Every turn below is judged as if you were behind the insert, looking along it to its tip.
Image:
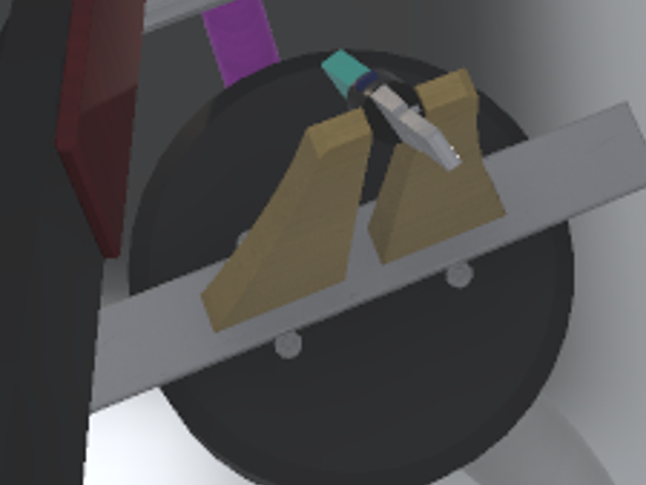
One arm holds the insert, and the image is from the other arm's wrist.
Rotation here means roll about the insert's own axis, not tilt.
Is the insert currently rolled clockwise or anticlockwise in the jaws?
clockwise
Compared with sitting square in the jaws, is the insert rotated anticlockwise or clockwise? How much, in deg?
clockwise, 17°
